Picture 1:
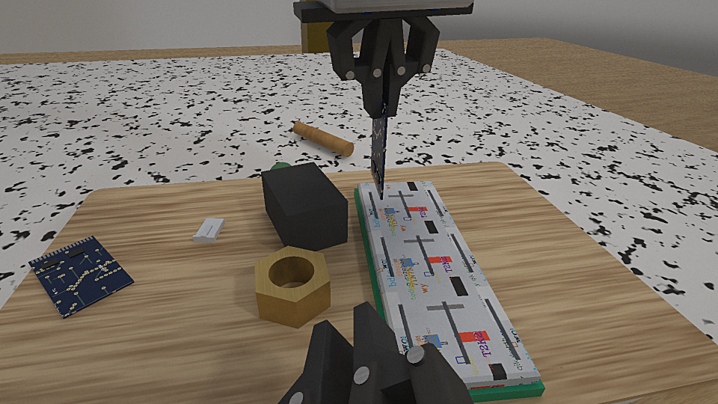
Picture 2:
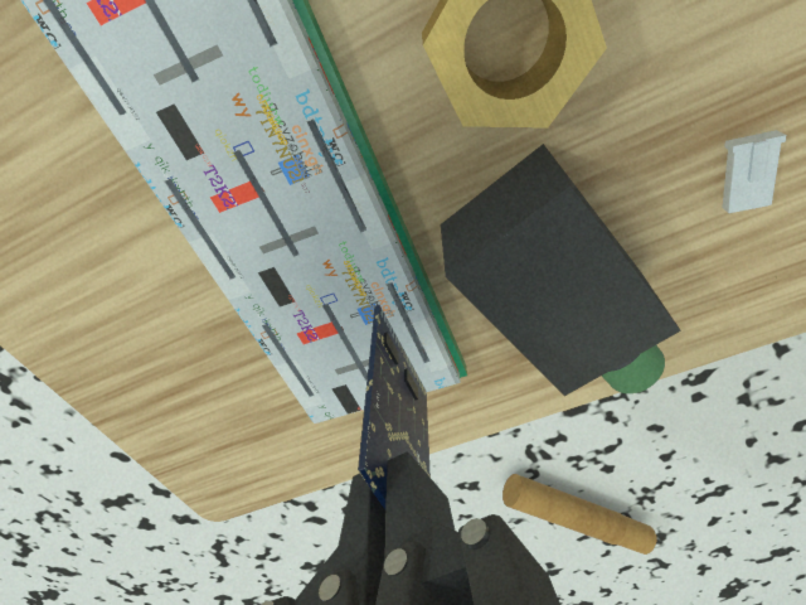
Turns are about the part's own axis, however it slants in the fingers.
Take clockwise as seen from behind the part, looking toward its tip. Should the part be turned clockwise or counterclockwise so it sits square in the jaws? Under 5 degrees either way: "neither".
counterclockwise
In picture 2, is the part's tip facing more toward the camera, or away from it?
away
